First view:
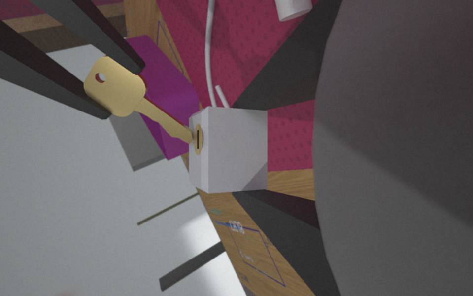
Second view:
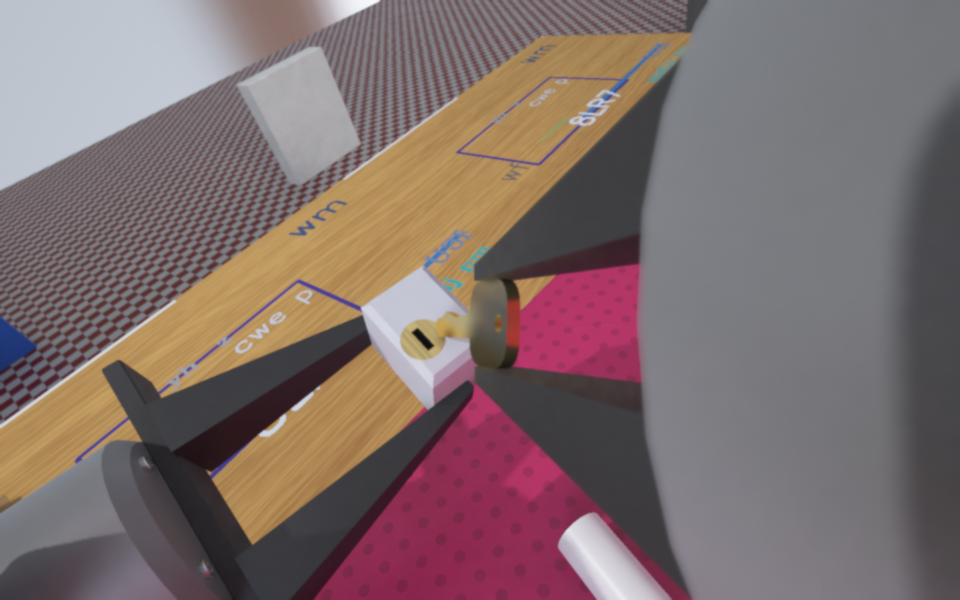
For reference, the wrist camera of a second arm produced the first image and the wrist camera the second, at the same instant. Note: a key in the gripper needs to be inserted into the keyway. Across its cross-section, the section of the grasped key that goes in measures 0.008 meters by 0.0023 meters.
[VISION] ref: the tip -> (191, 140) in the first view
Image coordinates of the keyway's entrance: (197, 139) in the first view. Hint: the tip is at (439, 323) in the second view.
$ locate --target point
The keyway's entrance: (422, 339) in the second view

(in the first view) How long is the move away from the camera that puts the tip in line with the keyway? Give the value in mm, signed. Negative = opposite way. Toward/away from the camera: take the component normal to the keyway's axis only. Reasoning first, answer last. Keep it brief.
The first view: tip at (191, 140), keyway at (197, 139)
The second view: tip at (439, 323), keyway at (422, 339)
Let g be the gap along the axis, d the offset away from the first view's camera, and s the offset downward in the first view
s ≈ 0.6 mm
In the first view it looks 2.9 mm out along the axis: 0.96 g + 0.27 d = 2.9
In the second view it looks 5.7 mm across the axis (right is positive): 0.85 d - 0.52 s = 5.7
Solving: g = 1.0 mm, d = 7.1 mm
So: -7.1
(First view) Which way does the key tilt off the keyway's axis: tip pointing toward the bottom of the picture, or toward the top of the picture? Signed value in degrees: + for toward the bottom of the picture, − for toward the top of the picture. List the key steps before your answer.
Tip at (191, 140)
30 mm back along its center line: (134, 99)
If it were straight, that would be at (120, 139)
The difference has a component of 40.6 px toward the top of the picture
At about 2.4 px/mm, that's 40.6 / 2.4 = 16.9 mm
Its tail end leans asin(16.9 / 30) = 34° that way, so its tip points toward the bottom of the picture
So: 34
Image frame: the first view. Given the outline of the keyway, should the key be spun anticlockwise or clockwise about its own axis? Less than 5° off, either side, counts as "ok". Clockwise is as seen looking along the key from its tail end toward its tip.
anticlockwise
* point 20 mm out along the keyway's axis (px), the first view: (150, 138)
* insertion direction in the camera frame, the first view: [0.91, 0.00, 0.41]
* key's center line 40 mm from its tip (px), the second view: (496, 323)
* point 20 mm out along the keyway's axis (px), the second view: (419, 306)
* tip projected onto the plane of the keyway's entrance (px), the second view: (439, 325)
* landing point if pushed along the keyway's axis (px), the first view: (193, 140)
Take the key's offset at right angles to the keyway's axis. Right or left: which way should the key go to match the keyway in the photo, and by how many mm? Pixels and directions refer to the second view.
Left, 5.5 mm
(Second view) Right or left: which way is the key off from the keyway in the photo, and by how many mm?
Right, 5.5 mm
